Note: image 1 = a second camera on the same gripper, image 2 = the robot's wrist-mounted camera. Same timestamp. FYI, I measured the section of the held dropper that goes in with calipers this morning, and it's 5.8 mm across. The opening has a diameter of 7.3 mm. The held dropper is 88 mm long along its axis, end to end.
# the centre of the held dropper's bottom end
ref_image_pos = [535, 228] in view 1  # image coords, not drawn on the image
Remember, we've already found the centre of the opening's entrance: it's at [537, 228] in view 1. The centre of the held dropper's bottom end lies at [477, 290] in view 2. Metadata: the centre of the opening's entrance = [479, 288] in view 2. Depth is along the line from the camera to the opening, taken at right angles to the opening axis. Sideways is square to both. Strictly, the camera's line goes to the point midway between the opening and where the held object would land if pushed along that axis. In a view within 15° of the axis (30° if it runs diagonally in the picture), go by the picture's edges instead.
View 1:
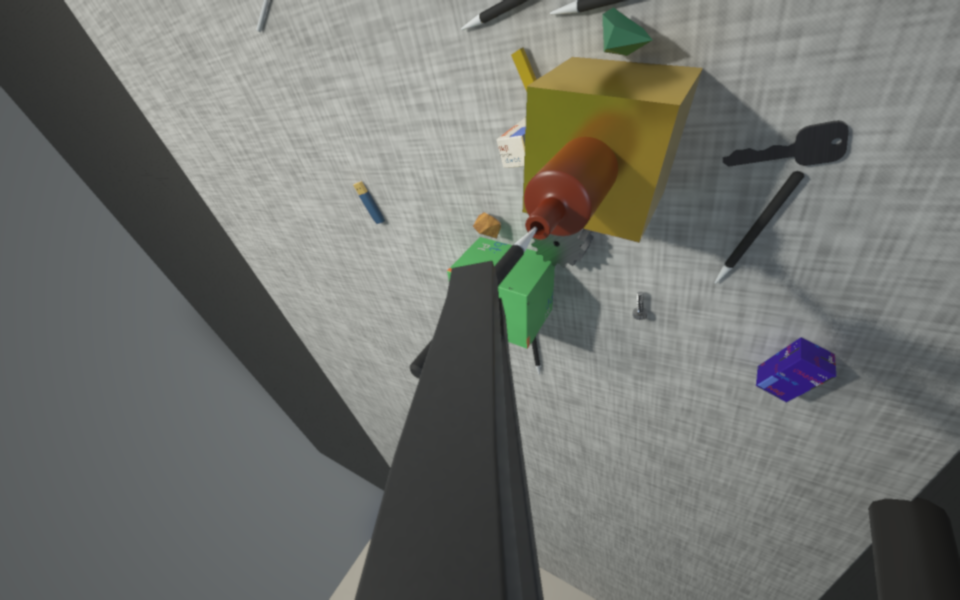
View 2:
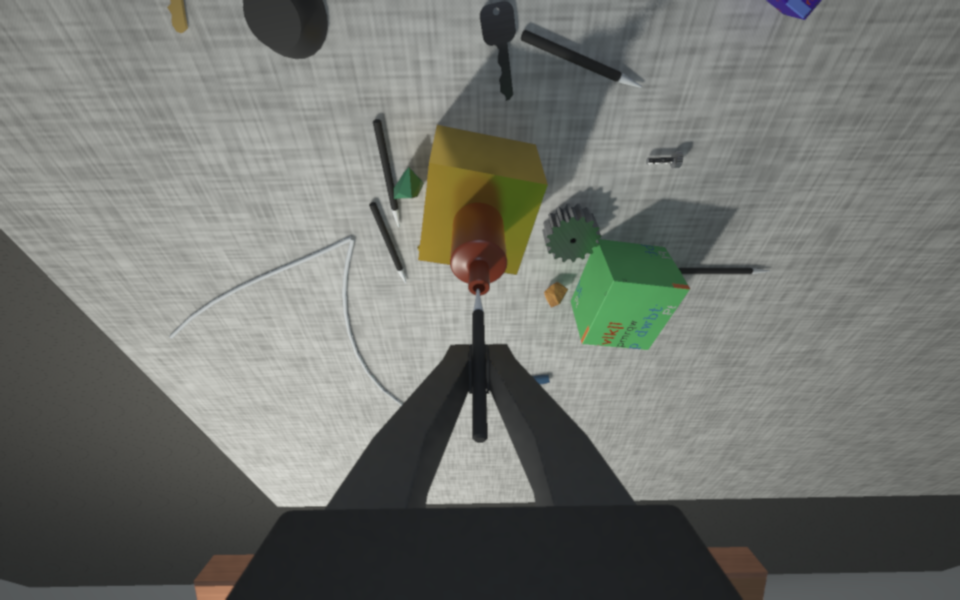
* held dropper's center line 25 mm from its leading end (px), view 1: [509, 260]
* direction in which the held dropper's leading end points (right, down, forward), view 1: [0.50, -0.62, 0.61]
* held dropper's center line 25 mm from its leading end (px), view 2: [478, 323]
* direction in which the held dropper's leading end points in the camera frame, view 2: [-0.01, -0.68, 0.73]
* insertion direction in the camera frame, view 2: [-0.01, -0.68, 0.73]
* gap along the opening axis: 1.6 mm
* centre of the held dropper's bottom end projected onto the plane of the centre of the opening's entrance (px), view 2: [477, 288]
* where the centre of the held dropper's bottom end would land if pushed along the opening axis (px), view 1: [536, 227]

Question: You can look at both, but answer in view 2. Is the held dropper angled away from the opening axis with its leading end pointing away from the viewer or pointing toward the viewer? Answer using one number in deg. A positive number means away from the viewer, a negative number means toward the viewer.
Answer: 0

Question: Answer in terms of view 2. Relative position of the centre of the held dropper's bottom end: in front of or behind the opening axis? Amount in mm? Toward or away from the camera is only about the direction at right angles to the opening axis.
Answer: 0.1 mm behind
